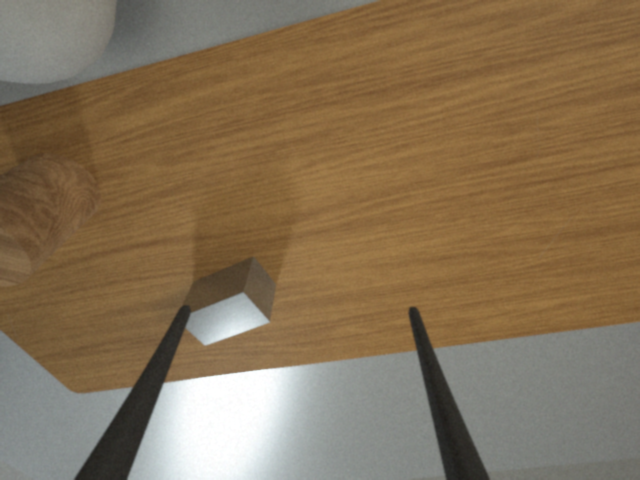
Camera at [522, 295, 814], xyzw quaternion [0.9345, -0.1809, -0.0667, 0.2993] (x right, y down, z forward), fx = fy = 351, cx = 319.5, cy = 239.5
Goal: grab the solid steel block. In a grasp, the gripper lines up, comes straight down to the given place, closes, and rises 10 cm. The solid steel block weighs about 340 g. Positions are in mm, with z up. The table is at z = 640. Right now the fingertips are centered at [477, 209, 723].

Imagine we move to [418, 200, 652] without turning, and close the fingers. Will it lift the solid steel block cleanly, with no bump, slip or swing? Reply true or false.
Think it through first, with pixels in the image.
Open fingertips: [154, 253] and [291, 254]
Their height above the table: 12 mm
Way in: clear.
Between the pads: nothing. They close 8 mm to the side of it.
Answer: false

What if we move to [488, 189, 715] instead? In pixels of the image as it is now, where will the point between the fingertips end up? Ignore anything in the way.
[346, 319]

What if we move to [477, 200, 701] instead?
[310, 283]
